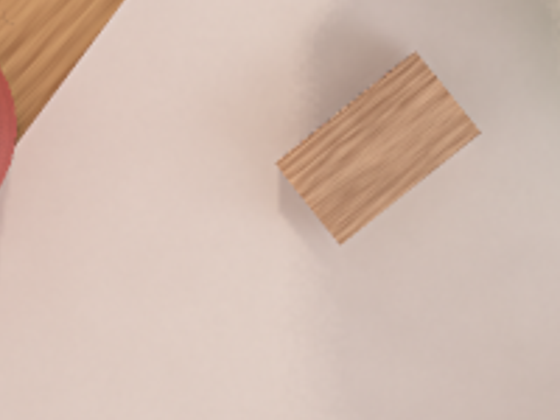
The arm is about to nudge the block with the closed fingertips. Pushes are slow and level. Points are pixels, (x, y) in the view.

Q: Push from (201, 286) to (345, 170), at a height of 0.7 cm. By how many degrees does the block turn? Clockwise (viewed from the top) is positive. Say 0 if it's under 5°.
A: 0
